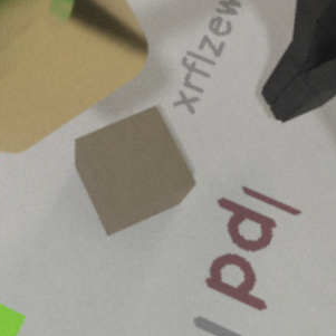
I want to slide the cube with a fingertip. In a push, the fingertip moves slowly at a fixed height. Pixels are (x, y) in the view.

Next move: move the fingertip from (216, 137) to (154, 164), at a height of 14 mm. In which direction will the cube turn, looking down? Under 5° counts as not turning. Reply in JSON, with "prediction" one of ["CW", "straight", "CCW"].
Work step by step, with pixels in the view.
In the view, it goes mostly left.
The center of mass is at (130, 174).
The push's line passes through the center of mass.
Pushing left, through the center of mass, slides it with almost no turn.
Answer: {"prediction": "straight"}
